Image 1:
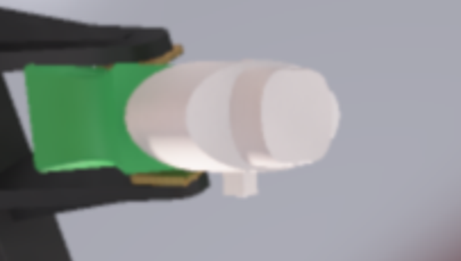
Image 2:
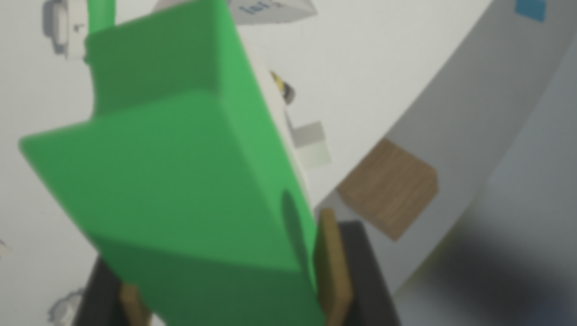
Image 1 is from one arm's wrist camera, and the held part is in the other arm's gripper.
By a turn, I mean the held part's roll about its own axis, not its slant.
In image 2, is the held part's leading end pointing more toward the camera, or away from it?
away
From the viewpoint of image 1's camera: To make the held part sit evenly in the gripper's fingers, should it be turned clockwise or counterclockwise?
counterclockwise
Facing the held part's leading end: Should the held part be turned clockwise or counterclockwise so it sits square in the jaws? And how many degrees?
counterclockwise, 19.8°
